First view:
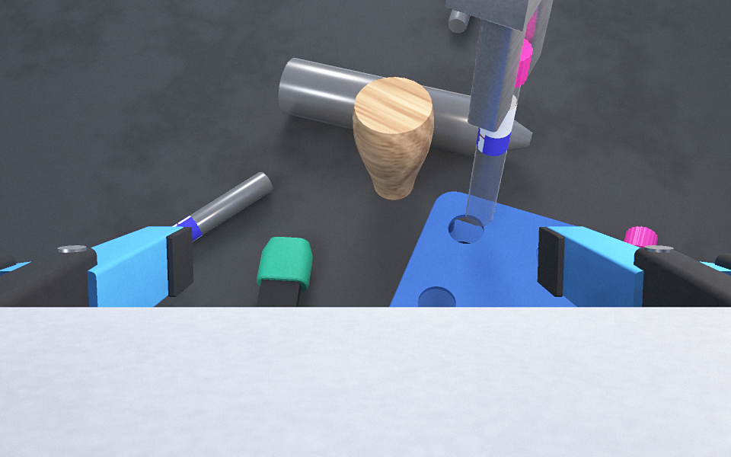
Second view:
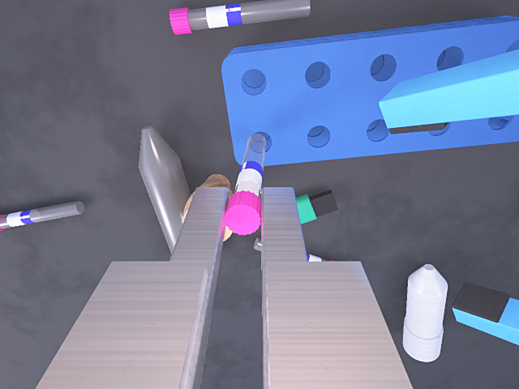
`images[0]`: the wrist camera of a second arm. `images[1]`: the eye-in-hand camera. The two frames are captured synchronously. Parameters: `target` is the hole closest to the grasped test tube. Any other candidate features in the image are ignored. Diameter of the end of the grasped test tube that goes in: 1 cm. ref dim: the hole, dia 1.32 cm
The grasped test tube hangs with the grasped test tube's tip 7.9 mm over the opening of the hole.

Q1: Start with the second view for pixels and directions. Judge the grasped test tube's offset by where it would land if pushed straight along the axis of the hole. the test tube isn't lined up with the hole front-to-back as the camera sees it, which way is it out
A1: forward, toward the camera
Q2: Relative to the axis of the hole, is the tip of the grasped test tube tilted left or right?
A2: right
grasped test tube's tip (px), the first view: x=479, y=216
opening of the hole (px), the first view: x=466, y=229
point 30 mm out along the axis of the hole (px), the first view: x=473, y=178
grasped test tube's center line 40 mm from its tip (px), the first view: x=493, y=138
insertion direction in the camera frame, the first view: [0.04, 0.56, 0.83]
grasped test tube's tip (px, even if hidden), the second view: x=257, y=141
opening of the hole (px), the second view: x=260, y=142
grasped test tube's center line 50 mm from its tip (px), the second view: x=249, y=184
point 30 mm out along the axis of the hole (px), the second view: x=260, y=164
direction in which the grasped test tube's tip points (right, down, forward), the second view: [0.06, -0.50, 0.87]
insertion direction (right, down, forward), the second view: [0.00, -0.49, 0.87]
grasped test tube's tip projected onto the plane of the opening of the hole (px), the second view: x=257, y=136
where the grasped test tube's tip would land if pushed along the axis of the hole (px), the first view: x=477, y=228
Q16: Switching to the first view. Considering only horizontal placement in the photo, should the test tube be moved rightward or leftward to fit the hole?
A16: It should be moved leftward.
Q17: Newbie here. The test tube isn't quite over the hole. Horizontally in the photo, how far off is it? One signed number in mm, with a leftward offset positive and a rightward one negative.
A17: -4.0 mm
